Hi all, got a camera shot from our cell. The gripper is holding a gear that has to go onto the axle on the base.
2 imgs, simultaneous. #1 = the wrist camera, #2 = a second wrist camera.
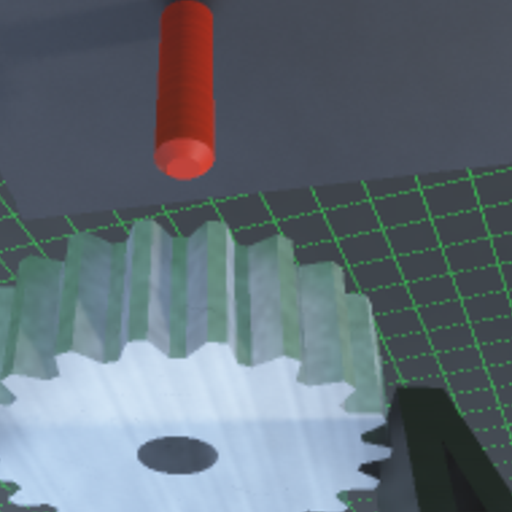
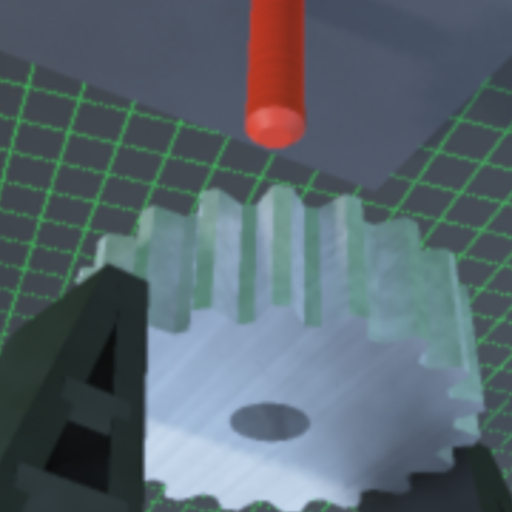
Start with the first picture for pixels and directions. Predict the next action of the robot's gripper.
It's lined up and straight, so guide it straight on.
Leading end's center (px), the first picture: [179, 340]
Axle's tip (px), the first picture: [183, 168]
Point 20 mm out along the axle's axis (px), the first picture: [181, 302]
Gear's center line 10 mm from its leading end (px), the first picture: [178, 425]
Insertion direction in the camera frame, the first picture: [0.03, -0.68, 0.73]
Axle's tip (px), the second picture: [275, 137]
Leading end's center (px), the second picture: [271, 308]
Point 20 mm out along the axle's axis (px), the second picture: [272, 269]
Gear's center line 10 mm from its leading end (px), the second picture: [270, 392]
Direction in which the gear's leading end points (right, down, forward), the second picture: [0.03, -0.68, 0.73]
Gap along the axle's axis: 25.0 mm
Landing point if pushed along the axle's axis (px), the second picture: [274, 137]
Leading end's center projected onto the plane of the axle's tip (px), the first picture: [183, 168]

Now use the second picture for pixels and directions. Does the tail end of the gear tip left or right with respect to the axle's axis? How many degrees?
0°
